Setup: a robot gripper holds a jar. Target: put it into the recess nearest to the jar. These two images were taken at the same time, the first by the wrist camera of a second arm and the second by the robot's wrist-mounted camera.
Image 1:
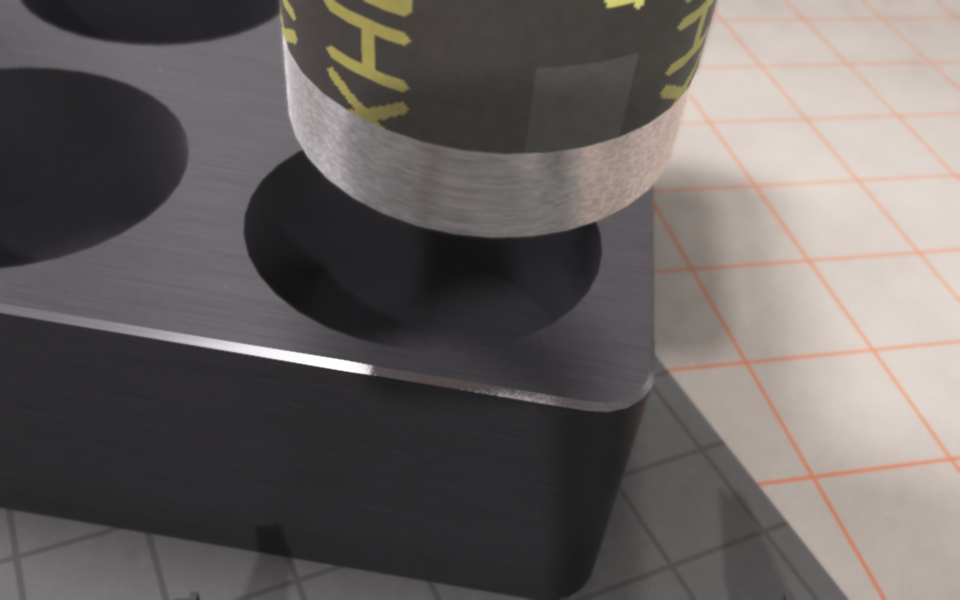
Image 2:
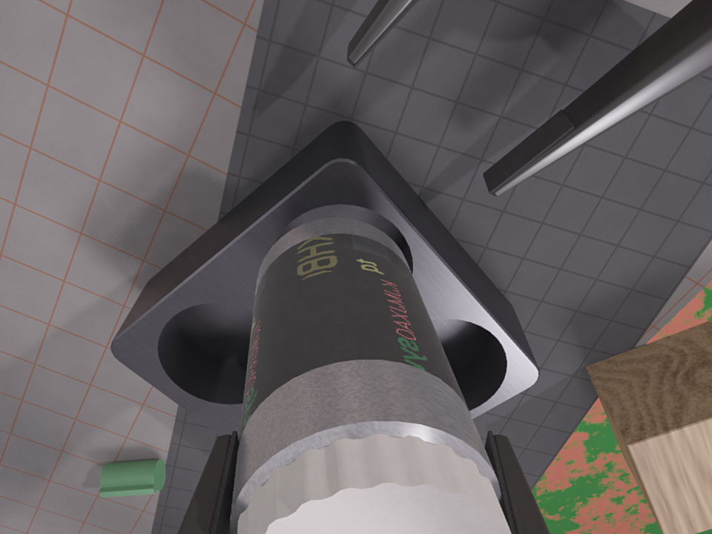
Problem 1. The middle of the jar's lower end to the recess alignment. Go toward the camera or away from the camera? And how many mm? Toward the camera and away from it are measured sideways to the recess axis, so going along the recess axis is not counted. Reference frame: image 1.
away, 4.2 mm
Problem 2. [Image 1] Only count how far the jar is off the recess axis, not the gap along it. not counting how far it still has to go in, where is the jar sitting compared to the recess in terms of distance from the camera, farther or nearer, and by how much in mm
nearer, 4.2 mm
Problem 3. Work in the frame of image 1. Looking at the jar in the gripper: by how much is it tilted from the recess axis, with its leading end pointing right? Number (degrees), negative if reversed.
1
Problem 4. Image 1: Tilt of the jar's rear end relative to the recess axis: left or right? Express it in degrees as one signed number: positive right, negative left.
-1
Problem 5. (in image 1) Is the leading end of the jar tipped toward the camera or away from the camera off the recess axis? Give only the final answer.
away
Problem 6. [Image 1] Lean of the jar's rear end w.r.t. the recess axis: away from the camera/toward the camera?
toward
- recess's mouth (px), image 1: [426, 224]
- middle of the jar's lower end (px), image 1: [483, 110]
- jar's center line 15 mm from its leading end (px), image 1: [492, 26]
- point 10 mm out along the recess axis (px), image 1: [430, 177]
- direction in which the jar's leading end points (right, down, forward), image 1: [-0.08, 0.66, 0.75]
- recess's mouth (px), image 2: [341, 269]
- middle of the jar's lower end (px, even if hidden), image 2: [334, 286]
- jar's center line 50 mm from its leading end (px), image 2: [345, 363]
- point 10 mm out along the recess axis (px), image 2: [341, 281]
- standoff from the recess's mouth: 26.8 mm
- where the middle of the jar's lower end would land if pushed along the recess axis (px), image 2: [336, 253]
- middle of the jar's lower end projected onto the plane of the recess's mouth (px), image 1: [466, 244]
